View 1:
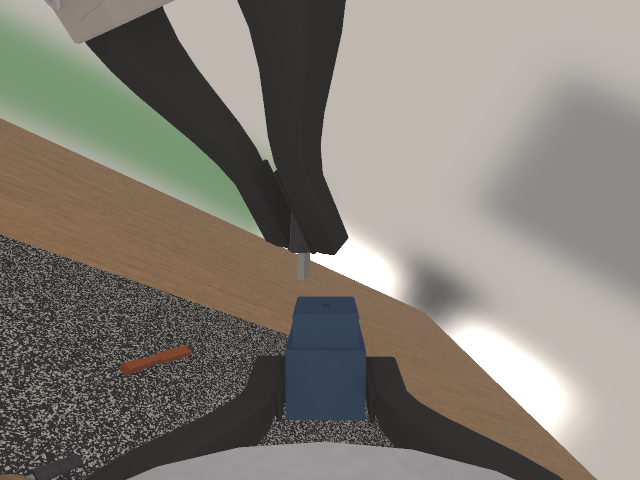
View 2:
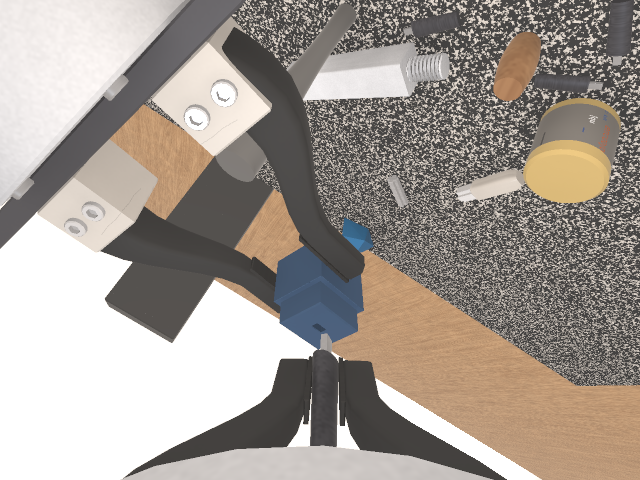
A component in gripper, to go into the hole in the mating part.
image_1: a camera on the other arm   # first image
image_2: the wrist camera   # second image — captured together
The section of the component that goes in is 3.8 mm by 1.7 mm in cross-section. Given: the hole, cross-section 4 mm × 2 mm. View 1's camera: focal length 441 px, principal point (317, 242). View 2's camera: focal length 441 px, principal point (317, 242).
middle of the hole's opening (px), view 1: (325, 304)
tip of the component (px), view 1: (303, 278)
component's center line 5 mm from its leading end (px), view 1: (304, 257)
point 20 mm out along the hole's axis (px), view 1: (326, 221)
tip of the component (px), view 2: (326, 337)
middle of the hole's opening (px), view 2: (319, 328)
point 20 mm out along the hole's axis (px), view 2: (318, 395)
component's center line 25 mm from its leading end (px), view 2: (323, 436)
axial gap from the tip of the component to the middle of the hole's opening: 7.0 mm
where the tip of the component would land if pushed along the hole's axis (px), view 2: (326, 315)
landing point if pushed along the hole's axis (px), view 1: (303, 308)
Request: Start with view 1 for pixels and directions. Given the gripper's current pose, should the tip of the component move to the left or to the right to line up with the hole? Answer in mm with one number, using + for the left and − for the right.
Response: -5.3
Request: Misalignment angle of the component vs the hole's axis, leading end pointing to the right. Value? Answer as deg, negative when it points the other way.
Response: -2
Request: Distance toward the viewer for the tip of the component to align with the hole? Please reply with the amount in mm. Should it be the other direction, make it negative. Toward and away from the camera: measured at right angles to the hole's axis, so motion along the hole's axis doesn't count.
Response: -3.1
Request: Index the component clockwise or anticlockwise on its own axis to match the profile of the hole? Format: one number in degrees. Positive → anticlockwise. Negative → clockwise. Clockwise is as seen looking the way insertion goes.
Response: 20
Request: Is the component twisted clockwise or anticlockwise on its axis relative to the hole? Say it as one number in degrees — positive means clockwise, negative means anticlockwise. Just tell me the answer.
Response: 20
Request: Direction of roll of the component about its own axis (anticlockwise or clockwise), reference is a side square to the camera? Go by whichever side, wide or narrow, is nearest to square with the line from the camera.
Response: clockwise
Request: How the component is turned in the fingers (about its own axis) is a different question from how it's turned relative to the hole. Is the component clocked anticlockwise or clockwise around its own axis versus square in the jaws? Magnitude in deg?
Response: anticlockwise, 20 deg
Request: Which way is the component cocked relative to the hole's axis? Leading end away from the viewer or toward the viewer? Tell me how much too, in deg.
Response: 0 deg
